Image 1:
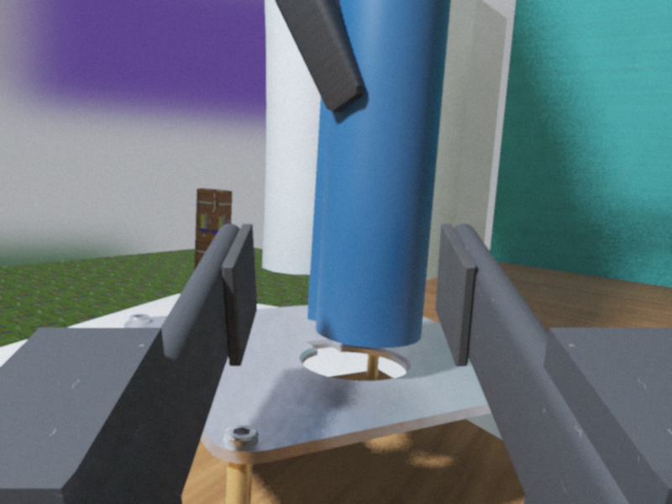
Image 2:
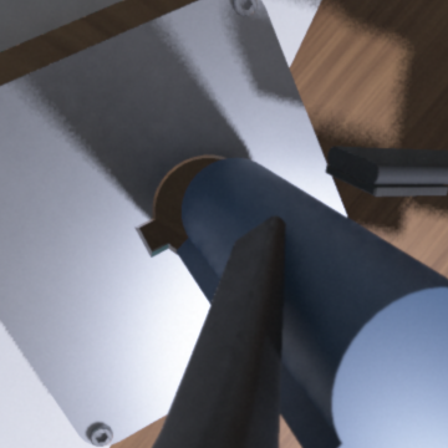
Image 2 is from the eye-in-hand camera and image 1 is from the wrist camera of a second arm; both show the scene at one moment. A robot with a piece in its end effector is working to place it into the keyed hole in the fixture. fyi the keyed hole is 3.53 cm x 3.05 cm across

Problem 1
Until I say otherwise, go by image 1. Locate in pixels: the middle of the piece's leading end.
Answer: x=368, y=331
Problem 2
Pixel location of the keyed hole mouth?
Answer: x=354, y=360
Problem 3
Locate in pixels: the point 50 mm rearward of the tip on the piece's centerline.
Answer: x=381, y=151
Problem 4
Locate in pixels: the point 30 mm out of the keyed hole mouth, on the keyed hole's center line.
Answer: x=362, y=259
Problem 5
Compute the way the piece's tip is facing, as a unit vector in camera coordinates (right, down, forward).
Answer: [-0.06, 0.99, 0.14]
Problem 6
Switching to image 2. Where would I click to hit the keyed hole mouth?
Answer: x=207, y=209
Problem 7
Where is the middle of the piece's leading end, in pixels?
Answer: x=233, y=209
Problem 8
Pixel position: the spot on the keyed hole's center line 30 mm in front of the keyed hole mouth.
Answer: x=235, y=238
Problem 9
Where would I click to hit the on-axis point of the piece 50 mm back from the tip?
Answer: x=295, y=265
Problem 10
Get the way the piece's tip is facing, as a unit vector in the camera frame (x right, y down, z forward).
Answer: [-0.37, -0.26, 0.89]
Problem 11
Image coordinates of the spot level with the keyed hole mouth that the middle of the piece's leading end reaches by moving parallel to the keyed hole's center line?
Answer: x=224, y=200
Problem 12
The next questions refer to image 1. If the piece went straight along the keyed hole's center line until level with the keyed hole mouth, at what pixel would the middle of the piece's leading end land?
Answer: x=365, y=366
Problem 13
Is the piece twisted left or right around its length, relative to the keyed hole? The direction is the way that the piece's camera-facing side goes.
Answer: Right
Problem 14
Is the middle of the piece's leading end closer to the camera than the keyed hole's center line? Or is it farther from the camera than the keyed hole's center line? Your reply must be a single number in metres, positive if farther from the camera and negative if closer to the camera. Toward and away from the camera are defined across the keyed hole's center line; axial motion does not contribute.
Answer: -0.0045
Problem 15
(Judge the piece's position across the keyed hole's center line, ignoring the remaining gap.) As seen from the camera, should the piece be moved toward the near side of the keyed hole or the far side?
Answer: far
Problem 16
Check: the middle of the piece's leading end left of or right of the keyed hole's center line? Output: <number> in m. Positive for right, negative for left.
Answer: +0.0031
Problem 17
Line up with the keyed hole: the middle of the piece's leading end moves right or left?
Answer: Left
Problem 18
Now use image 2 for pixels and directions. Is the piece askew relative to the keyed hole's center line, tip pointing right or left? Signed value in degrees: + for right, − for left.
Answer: 0.0
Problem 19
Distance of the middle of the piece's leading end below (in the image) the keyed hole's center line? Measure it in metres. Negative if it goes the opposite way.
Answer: -0.0021
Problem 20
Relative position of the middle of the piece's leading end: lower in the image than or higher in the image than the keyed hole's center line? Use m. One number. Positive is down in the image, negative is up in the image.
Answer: -0.0021
